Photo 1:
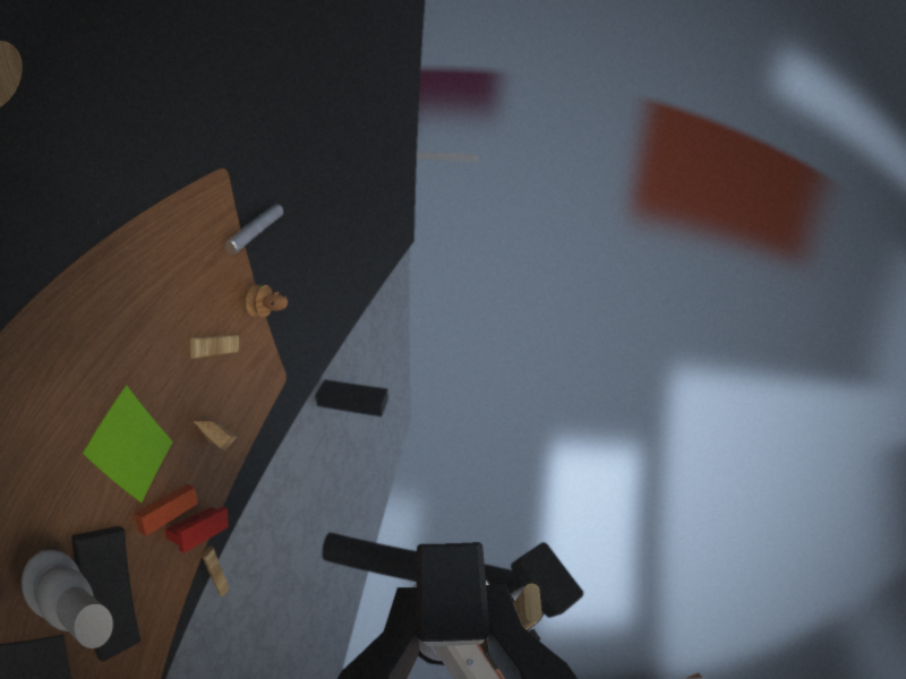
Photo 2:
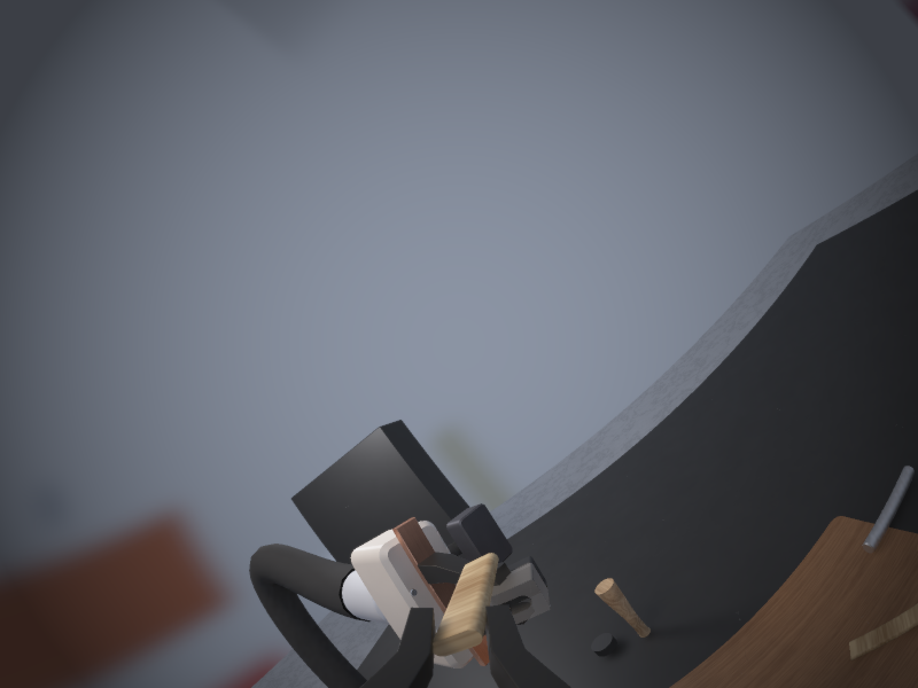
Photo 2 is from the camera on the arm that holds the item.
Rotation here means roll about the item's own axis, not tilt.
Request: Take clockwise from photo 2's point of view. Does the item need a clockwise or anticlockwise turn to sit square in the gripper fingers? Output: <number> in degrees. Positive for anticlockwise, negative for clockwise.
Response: -30

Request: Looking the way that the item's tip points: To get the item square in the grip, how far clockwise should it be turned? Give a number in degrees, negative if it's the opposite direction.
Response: 30

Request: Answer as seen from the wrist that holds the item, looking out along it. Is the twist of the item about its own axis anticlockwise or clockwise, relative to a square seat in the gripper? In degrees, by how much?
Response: anticlockwise, 30°
